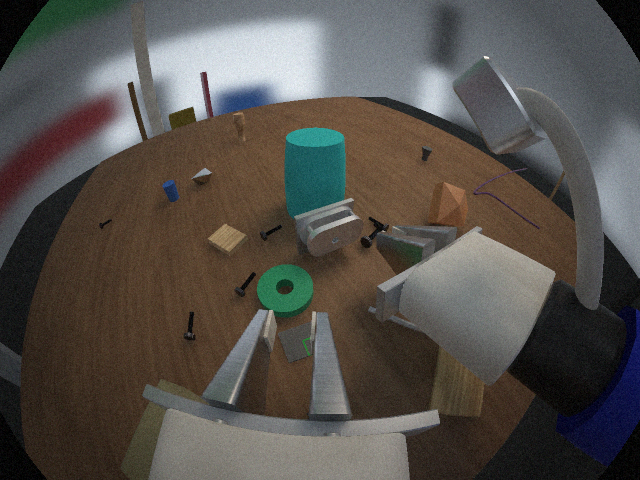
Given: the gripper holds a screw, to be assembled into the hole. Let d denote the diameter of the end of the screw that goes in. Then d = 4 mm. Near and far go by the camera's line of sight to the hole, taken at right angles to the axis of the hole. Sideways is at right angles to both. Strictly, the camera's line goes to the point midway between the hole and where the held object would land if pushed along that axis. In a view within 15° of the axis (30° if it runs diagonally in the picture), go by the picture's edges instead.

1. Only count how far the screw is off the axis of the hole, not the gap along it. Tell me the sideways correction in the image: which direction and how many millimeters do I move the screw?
Left, 32.4 mm
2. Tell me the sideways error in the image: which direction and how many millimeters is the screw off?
Right, 32.4 mm
